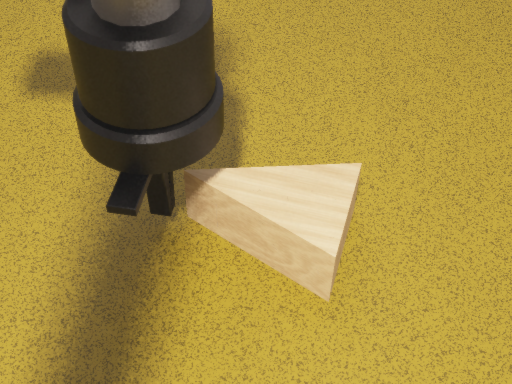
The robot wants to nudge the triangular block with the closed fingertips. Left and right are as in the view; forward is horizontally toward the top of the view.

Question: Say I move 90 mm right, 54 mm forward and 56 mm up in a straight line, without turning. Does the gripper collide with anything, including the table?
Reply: Yes.
